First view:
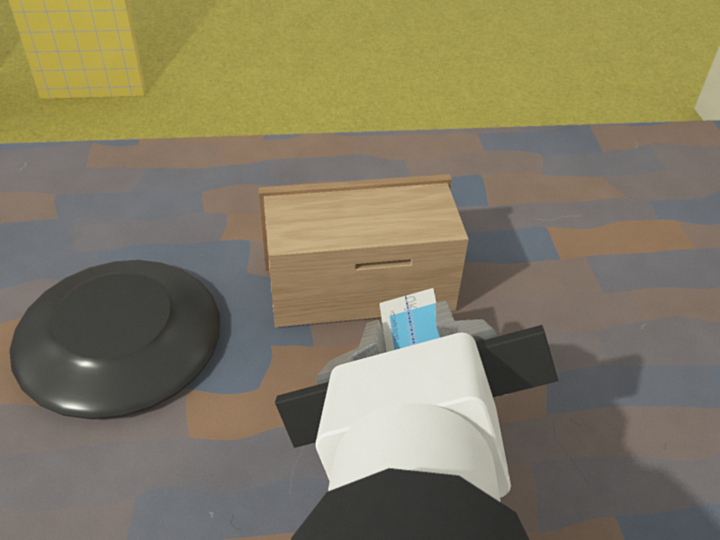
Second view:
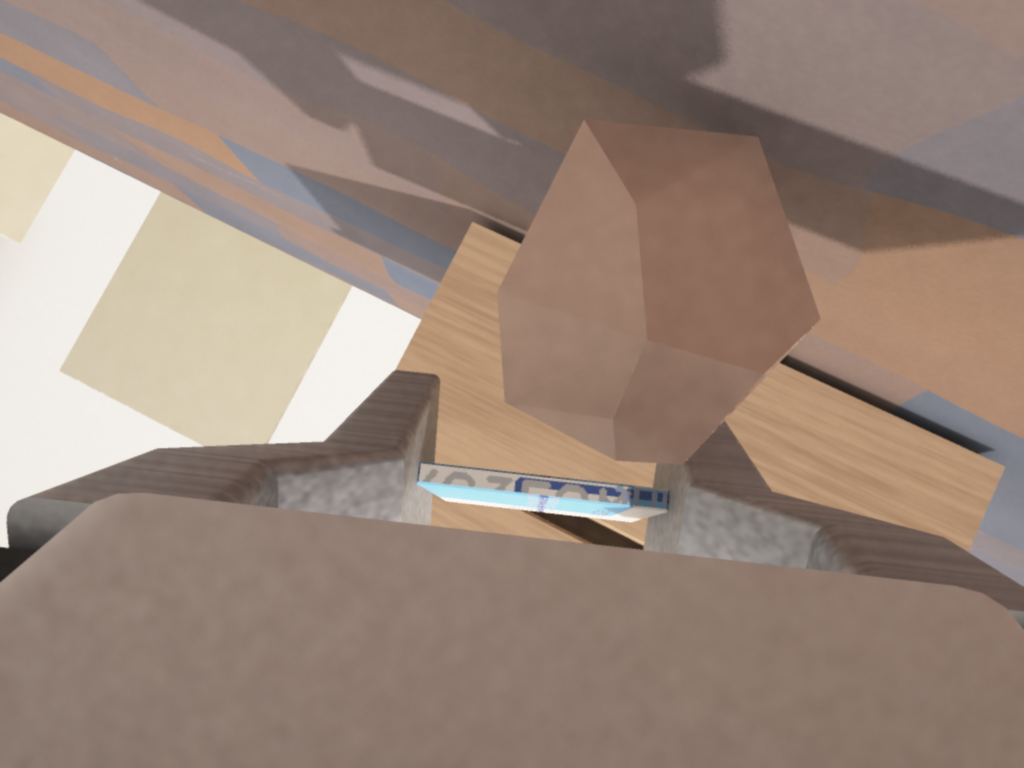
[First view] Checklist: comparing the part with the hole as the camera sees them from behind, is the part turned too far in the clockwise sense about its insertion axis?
No
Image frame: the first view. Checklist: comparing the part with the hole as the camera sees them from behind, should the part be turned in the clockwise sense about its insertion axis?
Yes
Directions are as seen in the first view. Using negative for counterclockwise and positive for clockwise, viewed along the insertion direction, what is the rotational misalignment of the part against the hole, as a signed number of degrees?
-20°
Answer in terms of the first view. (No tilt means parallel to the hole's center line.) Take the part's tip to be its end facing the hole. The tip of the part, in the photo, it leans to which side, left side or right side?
right
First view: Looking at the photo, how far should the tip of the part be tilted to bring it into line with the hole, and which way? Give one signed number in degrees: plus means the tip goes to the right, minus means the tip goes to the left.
-4°
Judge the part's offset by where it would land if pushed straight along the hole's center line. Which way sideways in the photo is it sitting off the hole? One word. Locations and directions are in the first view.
right
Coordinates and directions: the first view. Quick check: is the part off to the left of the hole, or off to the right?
It's off to the right.
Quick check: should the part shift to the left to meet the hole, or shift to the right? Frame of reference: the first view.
It should shift to the left.
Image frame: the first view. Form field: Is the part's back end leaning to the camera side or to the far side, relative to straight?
The back end leans 2° to the far side.
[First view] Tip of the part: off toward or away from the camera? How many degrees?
Toward, 2°
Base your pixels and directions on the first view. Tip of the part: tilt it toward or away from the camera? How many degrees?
Away, 2°
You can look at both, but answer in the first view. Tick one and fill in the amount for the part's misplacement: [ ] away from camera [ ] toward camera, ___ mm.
Away from camera, 1.6 mm
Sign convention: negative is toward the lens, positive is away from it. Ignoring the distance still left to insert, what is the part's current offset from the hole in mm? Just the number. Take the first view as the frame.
1.6
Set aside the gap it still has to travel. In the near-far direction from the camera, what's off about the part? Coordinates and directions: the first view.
It's too far from the camera.
